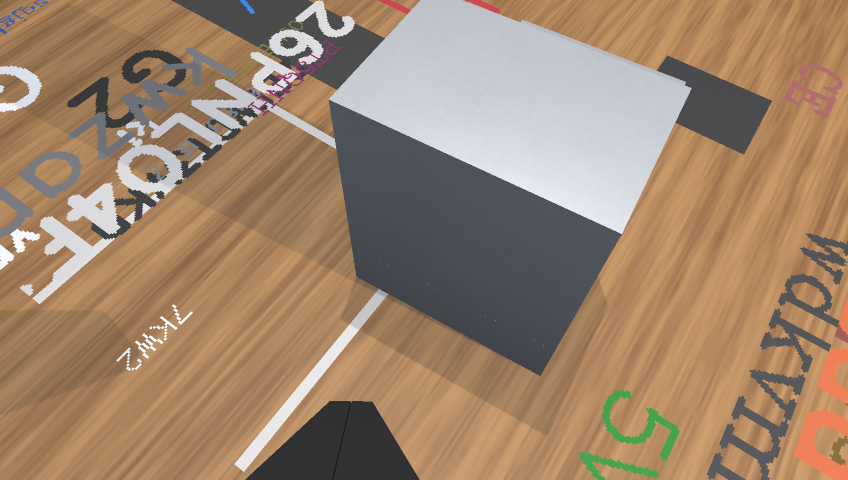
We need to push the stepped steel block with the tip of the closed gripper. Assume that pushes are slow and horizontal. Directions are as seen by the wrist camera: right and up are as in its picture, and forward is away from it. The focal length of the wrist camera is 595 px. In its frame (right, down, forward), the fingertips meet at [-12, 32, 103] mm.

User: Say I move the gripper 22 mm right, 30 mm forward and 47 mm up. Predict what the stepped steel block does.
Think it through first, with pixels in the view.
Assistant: The push goes from [352, 422] to [466, 168].
In the view, it goes mostly up.
The center of mass is at [514, 175]. Projected to the push's height, it's at [521, 149].
The push's line passes left of the center of mass.
Pushing up, left of the center of mass, turns it clockwise.
Answer: It slides, and turns clockwise by about 10° (seen from above).

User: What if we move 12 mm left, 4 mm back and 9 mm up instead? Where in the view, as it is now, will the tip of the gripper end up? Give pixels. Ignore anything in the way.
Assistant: [275, 372]

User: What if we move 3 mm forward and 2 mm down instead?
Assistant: [354, 427]
